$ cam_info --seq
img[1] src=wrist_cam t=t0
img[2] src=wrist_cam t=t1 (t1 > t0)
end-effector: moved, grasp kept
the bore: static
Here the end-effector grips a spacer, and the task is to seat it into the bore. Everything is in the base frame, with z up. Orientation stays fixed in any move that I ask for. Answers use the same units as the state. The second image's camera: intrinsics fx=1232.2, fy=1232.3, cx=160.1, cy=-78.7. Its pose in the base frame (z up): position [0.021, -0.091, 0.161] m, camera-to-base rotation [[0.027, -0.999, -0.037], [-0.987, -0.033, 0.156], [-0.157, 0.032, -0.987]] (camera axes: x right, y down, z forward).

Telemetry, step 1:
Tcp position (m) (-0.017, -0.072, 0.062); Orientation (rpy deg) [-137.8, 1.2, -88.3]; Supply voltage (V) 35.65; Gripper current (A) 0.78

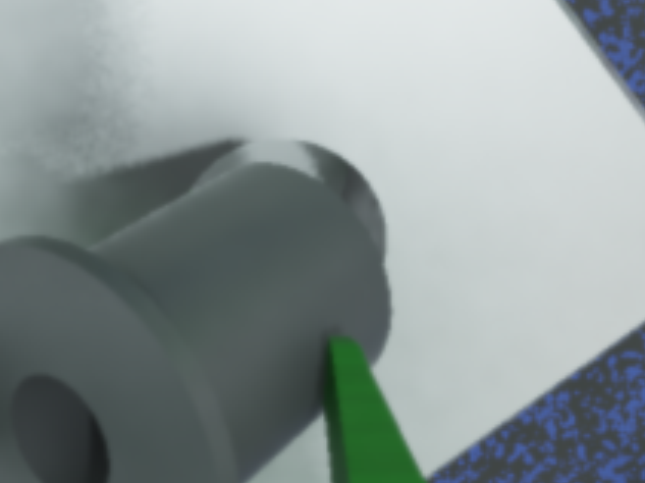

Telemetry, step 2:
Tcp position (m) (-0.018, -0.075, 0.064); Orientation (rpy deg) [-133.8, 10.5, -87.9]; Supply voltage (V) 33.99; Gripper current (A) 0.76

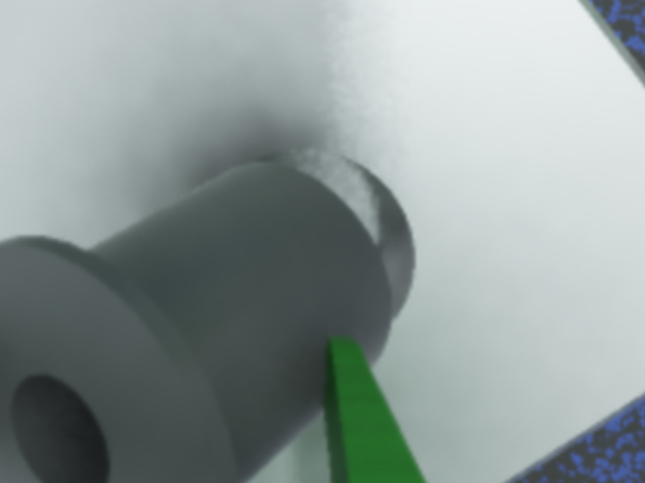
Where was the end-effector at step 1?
(-0.017, -0.072, 0.062)
